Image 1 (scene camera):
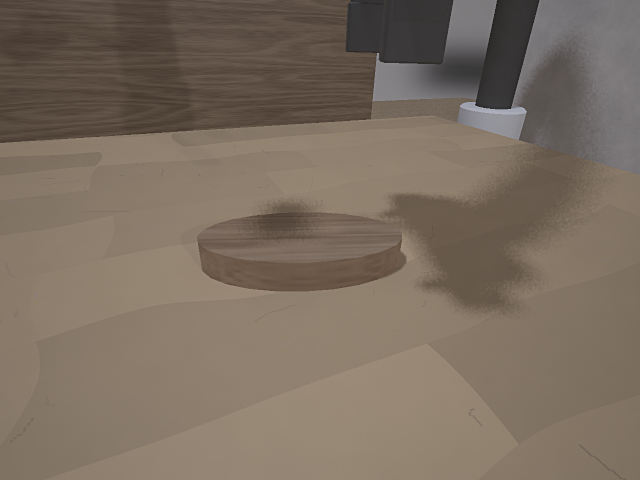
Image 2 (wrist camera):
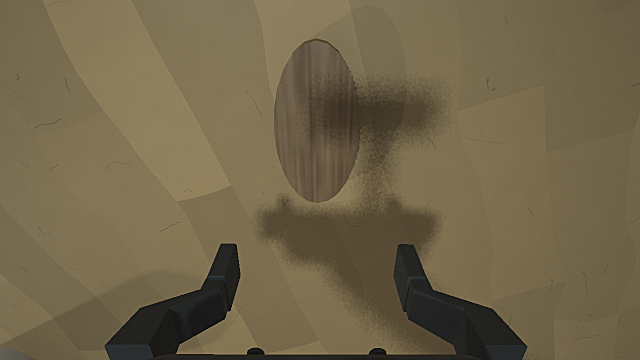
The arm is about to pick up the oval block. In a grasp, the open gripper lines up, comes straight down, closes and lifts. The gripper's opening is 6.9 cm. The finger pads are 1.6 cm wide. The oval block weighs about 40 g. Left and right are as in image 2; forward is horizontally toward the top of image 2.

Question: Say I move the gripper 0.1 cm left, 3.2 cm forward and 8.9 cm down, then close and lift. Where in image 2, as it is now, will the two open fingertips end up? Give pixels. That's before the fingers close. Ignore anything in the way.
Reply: (261, 126) and (370, 126)

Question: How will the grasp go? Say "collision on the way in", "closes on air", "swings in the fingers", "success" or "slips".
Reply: success
